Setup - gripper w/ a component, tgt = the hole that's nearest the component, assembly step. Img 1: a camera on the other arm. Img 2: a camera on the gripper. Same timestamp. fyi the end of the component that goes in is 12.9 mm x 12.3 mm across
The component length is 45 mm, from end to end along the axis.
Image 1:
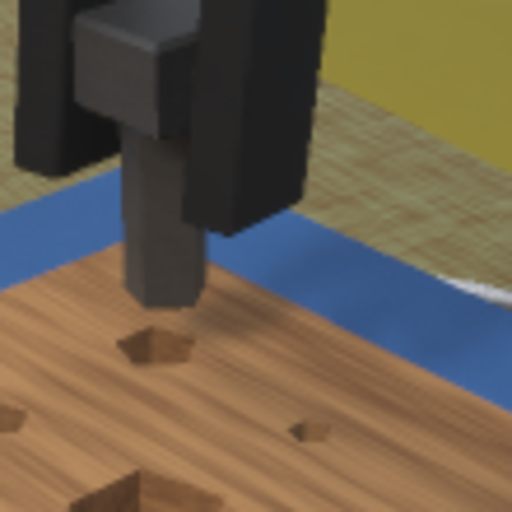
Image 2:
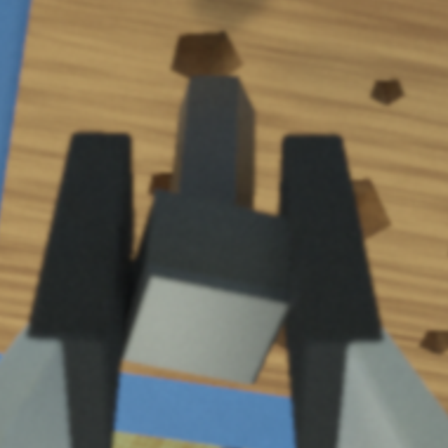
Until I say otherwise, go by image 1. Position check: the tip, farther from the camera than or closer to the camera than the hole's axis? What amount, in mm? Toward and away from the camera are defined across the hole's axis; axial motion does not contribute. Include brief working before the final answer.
Image 1: tip at (166, 293), hole at (156, 347)
Image 2: tip at (216, 99), hole at (205, 58)
Let g be the gap along the axis, d the offset away from image 1's camera, and s the offset to the right in image 1
s ≈ 1.3 mm
In image 1 it looks 8.3 mm out along the axis: 0.86 g + 0.5 d = 8.3
In image 2 it looks 6.8 mm out along the axis: 0.61 g - 0.64 d - 0.46 s = 6.8
Solving: g = 10.5 mm, d = -1.5 mm
Answer: 1.5 mm closer
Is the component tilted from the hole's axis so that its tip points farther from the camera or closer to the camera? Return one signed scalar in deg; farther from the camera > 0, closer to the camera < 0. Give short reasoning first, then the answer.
Tip at (166, 293)
30 mm back along its center line: (164, 111)
If it were straight, that would be at (170, 112)
The difference has a component of 0.9 px farther from the camera
At about 2.73 px/mm, that's 0.9 / 2.73 = 0.3 mm
Its tail end leans asin(0.3 / 30) = 1° that way, so its tip points closer to the camera
Answer: -1
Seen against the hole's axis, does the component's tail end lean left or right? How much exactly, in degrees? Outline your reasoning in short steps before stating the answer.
Tip at (166, 293)
30 mm back along its center line: (164, 111)
If it were straight, that would be at (170, 112)
The difference has a component of 6.0 px left
At about 6.83 px/mm, that's 6.0 / 6.83 = 0.9 mm
Its tail end leans asin(0.9 / 30) = 2° that way, so its tip points right
Answer: 2 degrees left
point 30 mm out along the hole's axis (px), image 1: (159, 173)
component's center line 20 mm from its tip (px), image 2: (211, 188)
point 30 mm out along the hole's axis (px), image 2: (202, 182)
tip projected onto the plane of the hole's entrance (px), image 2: (216, 60)
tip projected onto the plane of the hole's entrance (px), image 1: (165, 351)
